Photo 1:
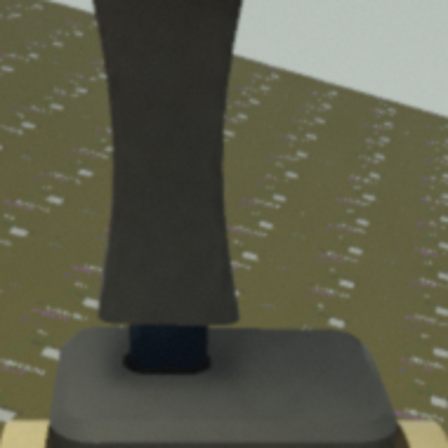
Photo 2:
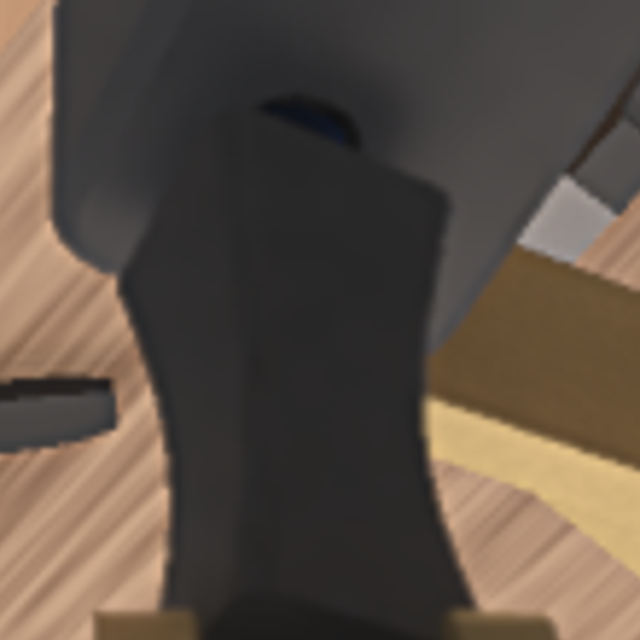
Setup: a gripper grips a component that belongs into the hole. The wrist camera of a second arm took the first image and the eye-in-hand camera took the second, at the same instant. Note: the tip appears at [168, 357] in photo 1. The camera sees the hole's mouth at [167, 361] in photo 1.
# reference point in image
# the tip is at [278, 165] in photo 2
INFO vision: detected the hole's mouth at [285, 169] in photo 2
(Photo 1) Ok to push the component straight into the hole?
Yes. It's lined up and straight, so slide it straight in.
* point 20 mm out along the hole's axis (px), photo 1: [165, 126]
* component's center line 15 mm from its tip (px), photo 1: [167, 187]
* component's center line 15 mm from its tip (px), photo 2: [293, 400]
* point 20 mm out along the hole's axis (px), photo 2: [307, 490]
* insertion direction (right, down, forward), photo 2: [-0.10, -0.80, 0.59]
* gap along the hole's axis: 0.2 mm
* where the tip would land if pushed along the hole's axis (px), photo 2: [278, 163]
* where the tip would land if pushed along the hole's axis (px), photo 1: [168, 359]
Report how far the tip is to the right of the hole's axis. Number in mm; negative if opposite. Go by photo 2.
-0.3
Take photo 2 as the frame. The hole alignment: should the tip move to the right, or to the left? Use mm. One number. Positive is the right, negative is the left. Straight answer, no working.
0.3
